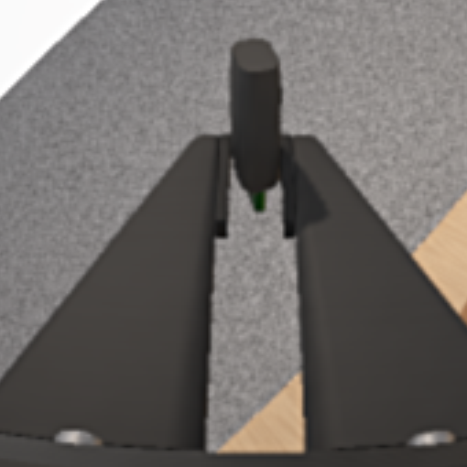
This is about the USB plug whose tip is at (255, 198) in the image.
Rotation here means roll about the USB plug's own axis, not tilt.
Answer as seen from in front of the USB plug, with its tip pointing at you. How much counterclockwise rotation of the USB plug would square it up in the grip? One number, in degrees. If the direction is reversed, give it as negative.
16.5
